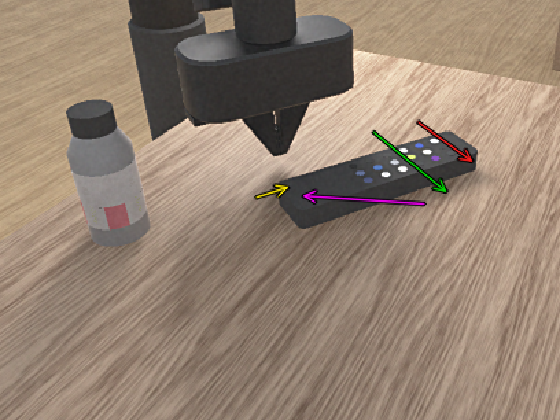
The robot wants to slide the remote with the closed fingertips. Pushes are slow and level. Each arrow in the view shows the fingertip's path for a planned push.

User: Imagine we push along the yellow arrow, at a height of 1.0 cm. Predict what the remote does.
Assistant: It slides along with almost no turn.
